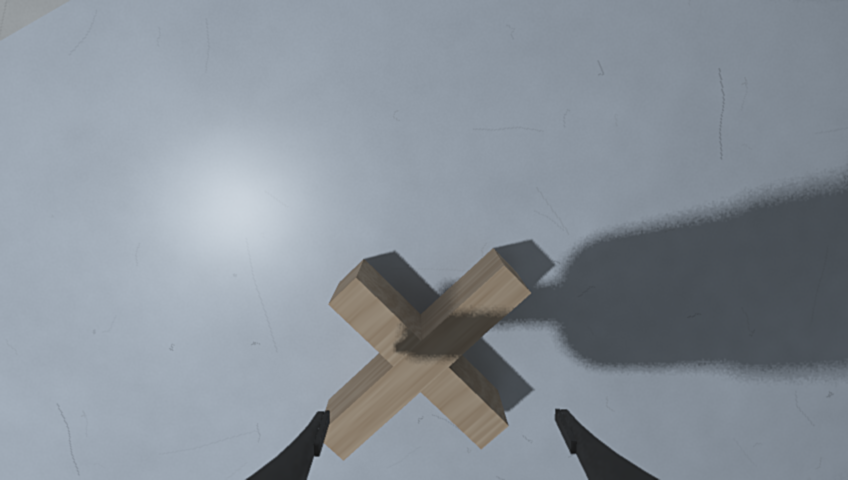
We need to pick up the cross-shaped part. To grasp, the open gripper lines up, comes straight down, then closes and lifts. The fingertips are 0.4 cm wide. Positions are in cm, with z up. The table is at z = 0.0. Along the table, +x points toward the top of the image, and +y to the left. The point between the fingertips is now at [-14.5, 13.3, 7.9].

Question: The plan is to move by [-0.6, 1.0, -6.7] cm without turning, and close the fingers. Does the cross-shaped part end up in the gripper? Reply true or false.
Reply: true

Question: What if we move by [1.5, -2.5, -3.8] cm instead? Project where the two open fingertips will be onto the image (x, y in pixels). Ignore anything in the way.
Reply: [408, 327] and [595, 325]

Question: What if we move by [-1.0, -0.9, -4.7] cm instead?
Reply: [372, 376] and [546, 375]
